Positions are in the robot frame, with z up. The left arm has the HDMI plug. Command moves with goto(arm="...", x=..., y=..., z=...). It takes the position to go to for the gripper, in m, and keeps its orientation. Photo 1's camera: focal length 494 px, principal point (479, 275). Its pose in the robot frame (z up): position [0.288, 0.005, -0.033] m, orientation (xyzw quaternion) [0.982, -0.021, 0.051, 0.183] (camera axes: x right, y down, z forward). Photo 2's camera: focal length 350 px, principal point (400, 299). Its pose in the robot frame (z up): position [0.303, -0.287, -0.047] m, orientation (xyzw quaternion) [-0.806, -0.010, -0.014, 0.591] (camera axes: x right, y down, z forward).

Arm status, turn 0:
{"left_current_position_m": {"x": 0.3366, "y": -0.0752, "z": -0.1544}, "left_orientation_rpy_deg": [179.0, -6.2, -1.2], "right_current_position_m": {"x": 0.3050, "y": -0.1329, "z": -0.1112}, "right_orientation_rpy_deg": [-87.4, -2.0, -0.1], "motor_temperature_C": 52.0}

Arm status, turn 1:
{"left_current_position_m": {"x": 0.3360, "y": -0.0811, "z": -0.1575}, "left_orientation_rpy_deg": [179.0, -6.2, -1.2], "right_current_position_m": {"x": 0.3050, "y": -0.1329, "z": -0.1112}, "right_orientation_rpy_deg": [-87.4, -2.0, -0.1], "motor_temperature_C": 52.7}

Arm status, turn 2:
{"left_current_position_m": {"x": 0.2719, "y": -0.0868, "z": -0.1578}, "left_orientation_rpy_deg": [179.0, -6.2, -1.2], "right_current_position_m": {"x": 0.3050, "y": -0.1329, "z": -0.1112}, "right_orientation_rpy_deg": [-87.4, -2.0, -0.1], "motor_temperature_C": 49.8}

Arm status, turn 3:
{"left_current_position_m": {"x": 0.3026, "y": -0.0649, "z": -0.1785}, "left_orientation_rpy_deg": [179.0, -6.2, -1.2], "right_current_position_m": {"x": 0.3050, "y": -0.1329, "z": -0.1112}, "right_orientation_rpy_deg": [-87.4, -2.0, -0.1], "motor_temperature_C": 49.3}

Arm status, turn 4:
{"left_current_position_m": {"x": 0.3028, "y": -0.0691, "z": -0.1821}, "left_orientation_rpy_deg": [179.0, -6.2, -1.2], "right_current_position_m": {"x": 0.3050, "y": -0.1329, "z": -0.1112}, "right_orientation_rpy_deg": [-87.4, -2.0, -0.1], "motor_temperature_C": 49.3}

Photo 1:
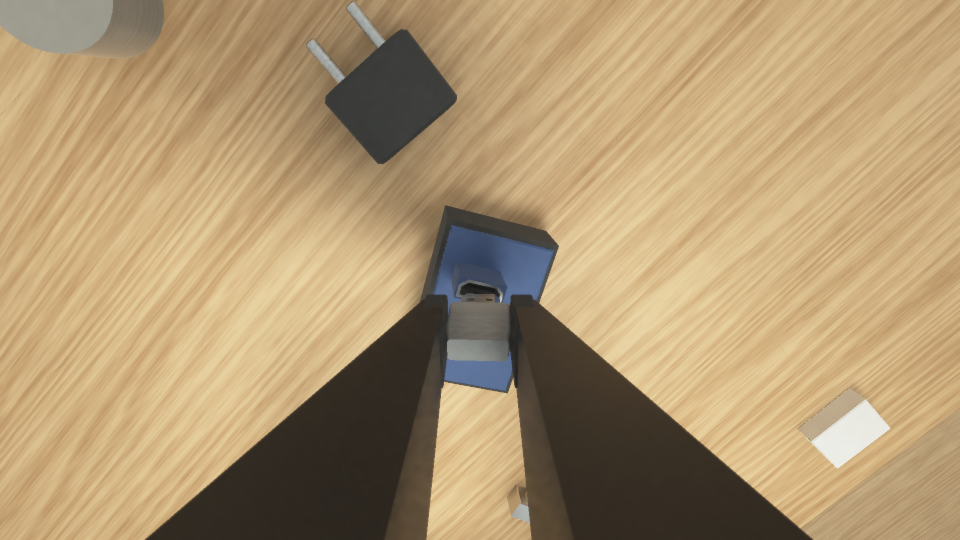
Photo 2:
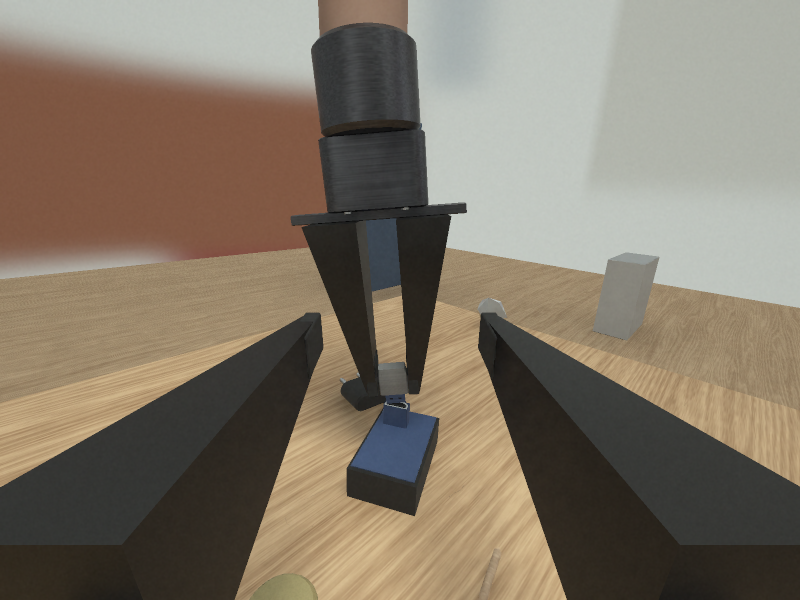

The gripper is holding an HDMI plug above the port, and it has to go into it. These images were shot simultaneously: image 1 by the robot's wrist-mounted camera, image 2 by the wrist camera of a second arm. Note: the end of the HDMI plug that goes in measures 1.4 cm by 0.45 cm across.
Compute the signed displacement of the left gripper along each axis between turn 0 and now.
{"x": -0.0338, "y": 0.0061, "z": -0.0277}
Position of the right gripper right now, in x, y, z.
{"x": 0.3050, "y": -0.1329, "z": -0.1112}
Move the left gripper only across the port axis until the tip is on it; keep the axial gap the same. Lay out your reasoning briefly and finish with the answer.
Now at {"x": 0.3028, "y": -0.0691, "z": -0.1821}
Move by {"x": 0.0004, "y": 0.0012, "z": 0.0000}
x: 0.3028 + 0.0004 = 0.3032
y: -0.0691 + 0.0012 = -0.0679
z: -0.1821 + 0.0000 = -0.1821
So: goto(arm="left", x=0.3032, y=-0.0679, z=-0.1821)
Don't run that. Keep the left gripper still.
goto(arm="left", x=0.3028, y=-0.0691, z=-0.1821)
